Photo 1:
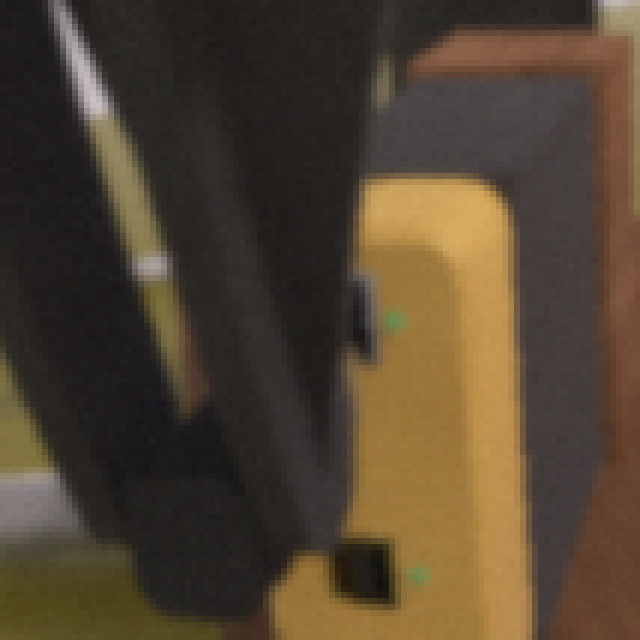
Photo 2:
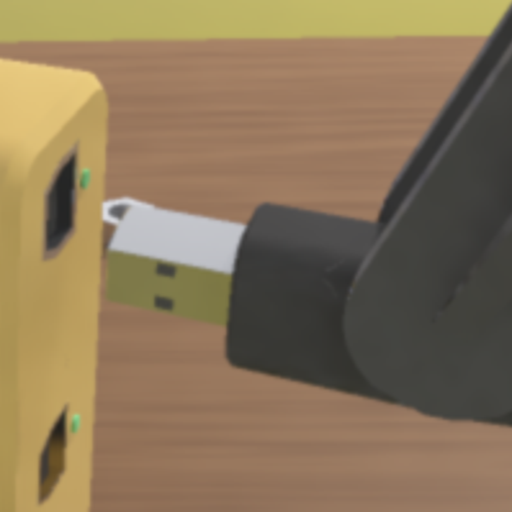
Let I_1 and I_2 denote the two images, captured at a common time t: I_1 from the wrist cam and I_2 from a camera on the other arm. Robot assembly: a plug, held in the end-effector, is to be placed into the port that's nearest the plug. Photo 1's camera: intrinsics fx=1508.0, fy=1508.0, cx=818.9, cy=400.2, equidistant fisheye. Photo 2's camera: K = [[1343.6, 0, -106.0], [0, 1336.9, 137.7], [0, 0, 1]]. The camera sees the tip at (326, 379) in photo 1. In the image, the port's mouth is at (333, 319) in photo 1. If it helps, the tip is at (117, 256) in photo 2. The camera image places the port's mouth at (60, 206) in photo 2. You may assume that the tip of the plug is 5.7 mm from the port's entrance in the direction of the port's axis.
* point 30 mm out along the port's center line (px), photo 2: (389, 270)
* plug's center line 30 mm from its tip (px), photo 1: (224, 508)
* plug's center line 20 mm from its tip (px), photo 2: (332, 300)
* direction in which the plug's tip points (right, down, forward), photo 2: [-0.90, -0.16, 0.41]
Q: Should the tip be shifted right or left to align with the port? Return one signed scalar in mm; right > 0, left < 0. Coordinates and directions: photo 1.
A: -0.4
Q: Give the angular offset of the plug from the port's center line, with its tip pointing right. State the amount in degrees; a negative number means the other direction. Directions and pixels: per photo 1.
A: 0
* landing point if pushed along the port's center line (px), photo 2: (60, 245)
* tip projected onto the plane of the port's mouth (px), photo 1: (341, 359)
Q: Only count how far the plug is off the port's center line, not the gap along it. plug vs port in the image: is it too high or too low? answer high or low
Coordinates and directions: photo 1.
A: low
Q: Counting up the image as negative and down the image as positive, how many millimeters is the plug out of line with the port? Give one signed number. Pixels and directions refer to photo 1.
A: +4.5 mm
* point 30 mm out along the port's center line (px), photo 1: (234, 433)
